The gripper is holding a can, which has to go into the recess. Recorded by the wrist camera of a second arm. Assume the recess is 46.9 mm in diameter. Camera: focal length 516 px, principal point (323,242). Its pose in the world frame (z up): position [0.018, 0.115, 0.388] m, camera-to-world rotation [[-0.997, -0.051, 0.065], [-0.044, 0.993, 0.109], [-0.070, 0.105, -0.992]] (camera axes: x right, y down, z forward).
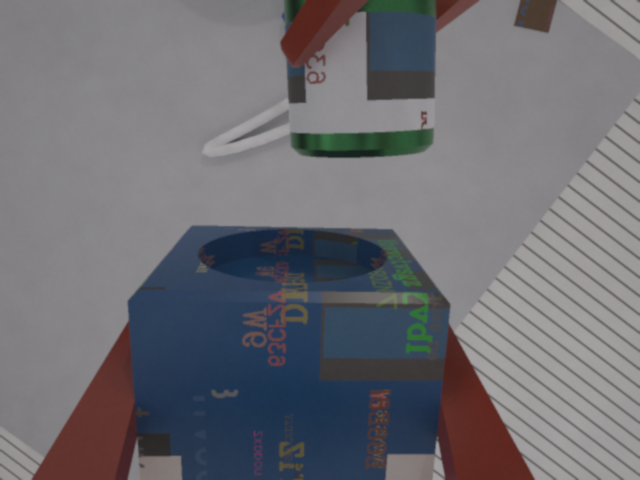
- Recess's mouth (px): (293,251)
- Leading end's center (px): (361,151)
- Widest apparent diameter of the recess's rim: 189 px
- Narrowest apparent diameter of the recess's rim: 53 px
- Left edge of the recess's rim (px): (200,248)
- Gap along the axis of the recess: 24 mm
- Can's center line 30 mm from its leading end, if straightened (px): (367,33)
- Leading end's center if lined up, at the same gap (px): (295,155)

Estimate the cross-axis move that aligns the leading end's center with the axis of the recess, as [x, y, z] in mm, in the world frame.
[15.7, 2.9, 18.3]

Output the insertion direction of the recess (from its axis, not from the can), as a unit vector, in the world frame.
[0.00, 0.99, -0.16]

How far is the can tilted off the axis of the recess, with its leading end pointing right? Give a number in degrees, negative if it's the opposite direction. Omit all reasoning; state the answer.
4

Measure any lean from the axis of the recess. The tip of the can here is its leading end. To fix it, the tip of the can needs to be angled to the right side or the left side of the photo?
It needs to be angled to the left side.

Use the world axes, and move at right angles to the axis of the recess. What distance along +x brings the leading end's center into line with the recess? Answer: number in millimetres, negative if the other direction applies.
16

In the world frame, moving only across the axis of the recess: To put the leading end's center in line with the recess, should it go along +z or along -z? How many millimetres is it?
+z, 18 mm

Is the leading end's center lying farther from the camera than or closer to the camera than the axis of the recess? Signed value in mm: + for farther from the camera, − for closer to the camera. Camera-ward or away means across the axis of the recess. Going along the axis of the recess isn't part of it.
18
